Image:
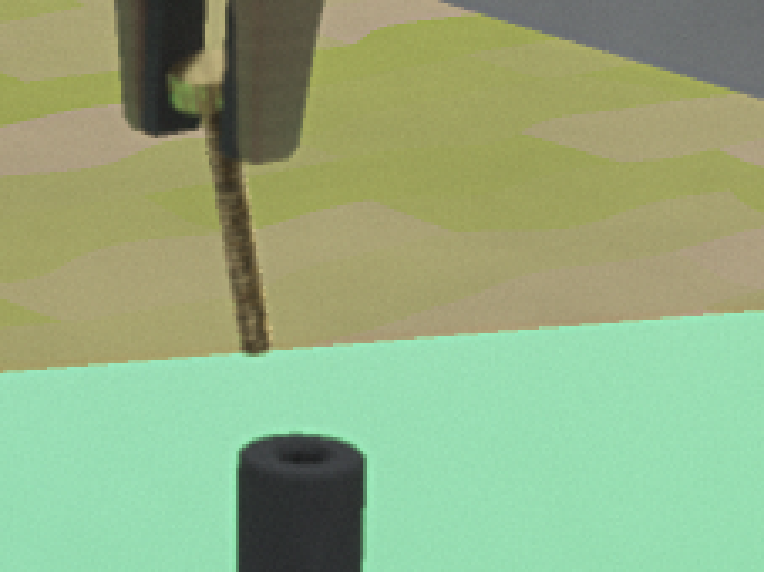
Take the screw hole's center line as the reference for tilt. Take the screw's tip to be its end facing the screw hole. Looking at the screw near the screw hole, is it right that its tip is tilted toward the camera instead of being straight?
No

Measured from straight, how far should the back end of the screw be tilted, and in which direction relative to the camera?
8°, away from the camera

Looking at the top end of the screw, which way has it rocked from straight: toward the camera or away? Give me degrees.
Toward the camera, 8°

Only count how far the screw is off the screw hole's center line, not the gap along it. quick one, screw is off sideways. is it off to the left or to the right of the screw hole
to the left

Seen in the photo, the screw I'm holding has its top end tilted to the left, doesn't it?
Yes

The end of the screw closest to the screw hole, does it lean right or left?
It leans right.
